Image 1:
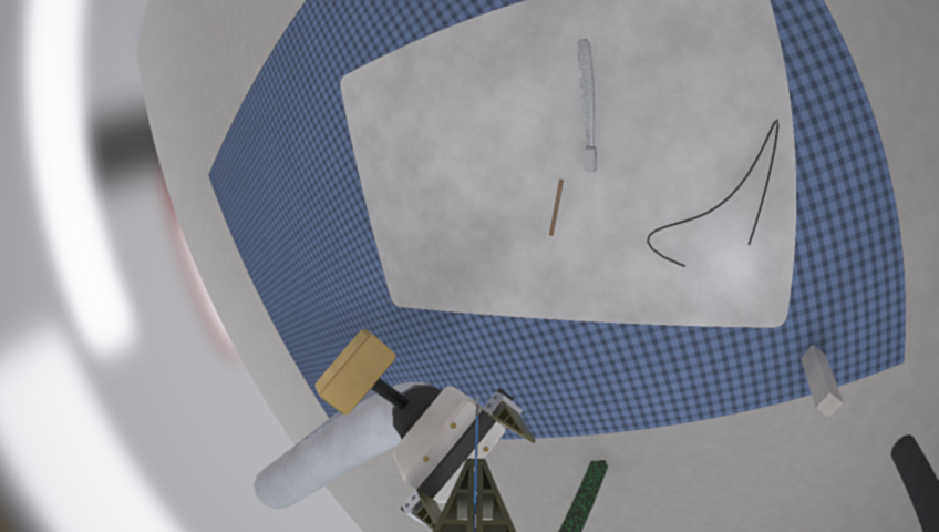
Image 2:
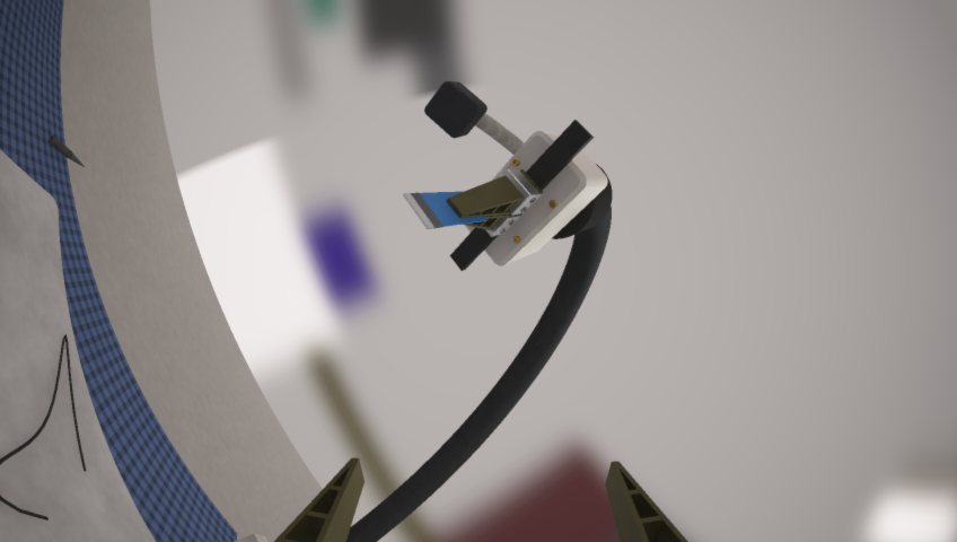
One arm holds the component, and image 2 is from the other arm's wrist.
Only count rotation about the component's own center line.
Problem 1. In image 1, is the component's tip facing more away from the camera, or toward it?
away
